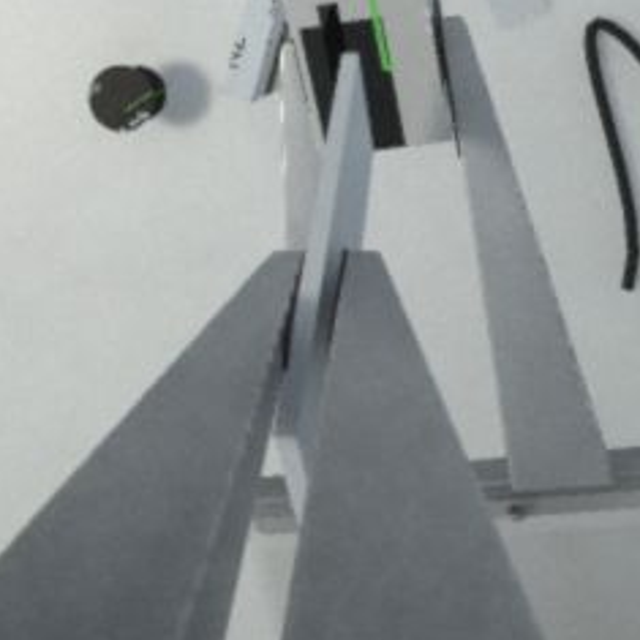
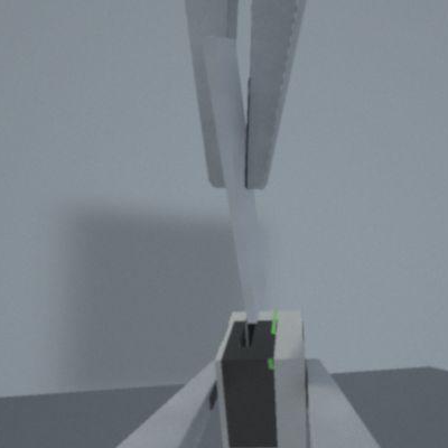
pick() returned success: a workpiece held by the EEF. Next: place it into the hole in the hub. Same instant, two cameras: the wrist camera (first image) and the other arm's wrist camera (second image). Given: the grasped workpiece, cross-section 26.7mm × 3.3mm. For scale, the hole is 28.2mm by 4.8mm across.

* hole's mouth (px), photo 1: (338, 61)
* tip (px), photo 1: (358, 104)
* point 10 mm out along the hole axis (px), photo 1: (334, 81)
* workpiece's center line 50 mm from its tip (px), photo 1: (331, 285)
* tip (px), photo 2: (257, 303)
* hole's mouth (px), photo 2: (248, 330)
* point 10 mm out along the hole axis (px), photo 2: (247, 307)
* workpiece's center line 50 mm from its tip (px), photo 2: (239, 173)
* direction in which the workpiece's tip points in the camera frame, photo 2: [0.07, 0.86, 0.50]
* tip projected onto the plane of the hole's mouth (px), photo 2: (259, 334)
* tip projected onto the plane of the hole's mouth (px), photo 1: (363, 76)
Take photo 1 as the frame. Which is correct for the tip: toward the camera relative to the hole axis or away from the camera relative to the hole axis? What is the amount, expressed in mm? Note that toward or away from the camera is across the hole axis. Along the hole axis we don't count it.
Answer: away, 2.5 mm
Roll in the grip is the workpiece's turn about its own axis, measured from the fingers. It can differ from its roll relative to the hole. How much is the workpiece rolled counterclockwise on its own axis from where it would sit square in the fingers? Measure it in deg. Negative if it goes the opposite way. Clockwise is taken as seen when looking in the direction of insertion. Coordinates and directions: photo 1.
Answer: +5.4
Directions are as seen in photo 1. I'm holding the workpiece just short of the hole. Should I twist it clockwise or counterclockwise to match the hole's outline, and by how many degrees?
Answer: Counterclockwise, 4.2 degrees.
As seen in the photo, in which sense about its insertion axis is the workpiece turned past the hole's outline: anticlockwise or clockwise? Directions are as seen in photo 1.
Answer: clockwise
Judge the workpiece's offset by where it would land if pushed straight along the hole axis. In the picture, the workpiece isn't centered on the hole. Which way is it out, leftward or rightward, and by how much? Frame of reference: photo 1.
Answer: Rightward, 6.0 mm
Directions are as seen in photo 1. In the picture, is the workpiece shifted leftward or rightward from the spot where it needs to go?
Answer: It's shifted rightward.
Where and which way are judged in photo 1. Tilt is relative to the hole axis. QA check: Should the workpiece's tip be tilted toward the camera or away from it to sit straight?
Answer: The tip should be tilted 11.2° away from the camera.
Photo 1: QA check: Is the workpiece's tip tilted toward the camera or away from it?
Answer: The tip is tilted 11.2° toward the camera.
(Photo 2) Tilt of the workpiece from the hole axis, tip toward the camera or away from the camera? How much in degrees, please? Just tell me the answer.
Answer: away, 10.4°
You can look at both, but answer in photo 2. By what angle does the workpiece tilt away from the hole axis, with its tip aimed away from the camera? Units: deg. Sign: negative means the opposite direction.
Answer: +10.4
